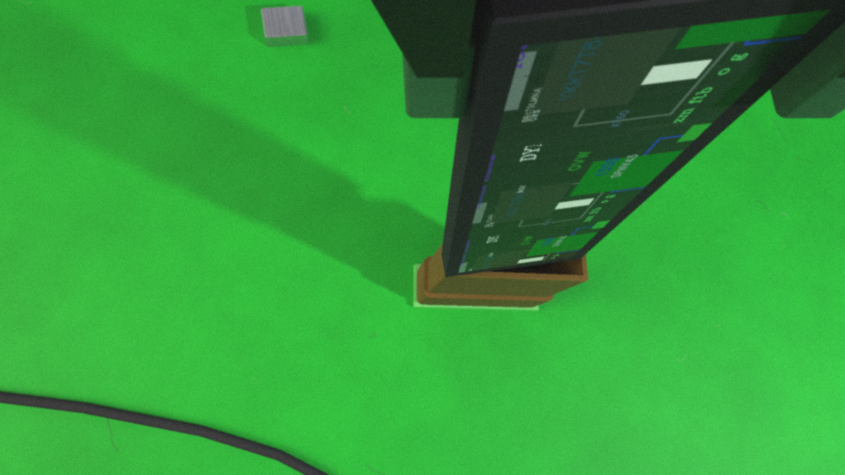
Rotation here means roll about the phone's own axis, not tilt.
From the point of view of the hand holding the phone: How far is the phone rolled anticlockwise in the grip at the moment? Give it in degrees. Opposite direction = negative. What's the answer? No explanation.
+8
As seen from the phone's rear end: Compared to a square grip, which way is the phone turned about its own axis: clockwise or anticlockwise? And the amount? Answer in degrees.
anticlockwise, 8°
